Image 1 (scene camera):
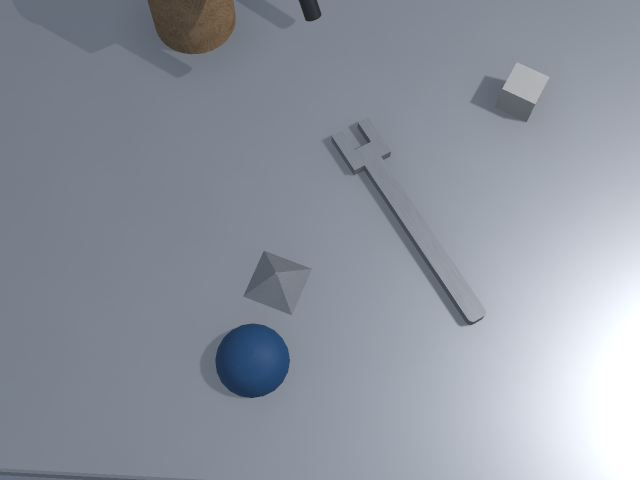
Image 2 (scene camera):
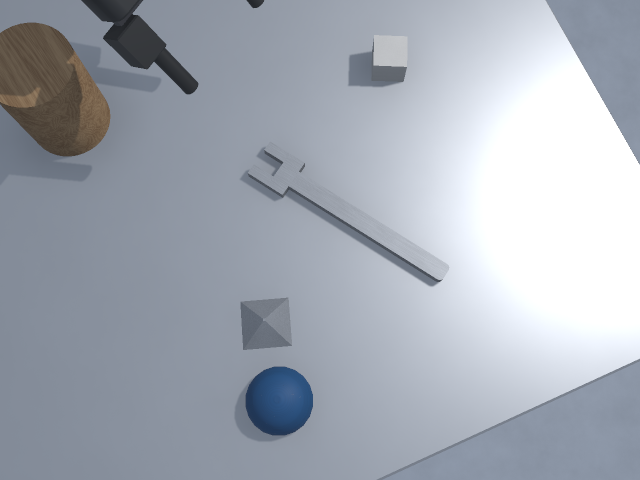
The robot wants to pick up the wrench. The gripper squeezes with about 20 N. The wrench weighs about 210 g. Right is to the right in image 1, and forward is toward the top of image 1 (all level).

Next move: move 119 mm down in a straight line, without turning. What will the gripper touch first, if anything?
The table
